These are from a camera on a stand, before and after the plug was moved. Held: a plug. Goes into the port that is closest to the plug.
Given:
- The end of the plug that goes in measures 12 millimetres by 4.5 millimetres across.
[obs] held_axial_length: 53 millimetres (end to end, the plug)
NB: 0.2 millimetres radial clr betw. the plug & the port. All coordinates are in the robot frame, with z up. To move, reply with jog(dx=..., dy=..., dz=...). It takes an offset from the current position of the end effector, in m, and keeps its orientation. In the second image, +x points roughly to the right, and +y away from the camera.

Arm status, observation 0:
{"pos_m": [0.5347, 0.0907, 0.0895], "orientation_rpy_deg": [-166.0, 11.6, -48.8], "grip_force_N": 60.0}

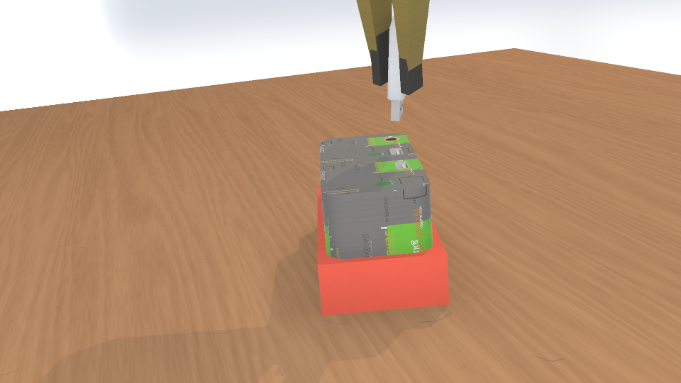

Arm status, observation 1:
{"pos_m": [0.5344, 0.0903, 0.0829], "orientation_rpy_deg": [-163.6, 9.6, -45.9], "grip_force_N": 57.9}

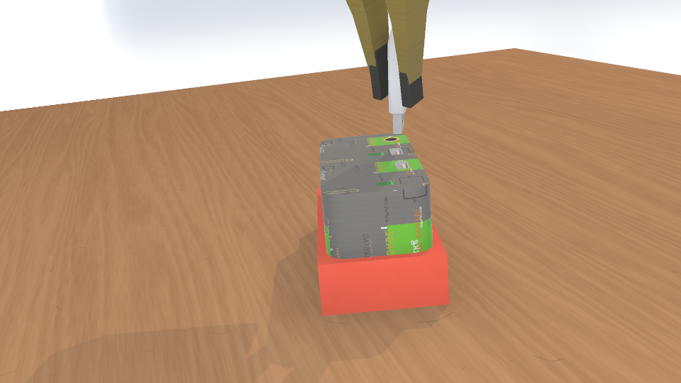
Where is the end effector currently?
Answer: [0.5344, 0.0903, 0.0829]

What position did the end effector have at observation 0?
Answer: [0.5347, 0.0907, 0.0895]
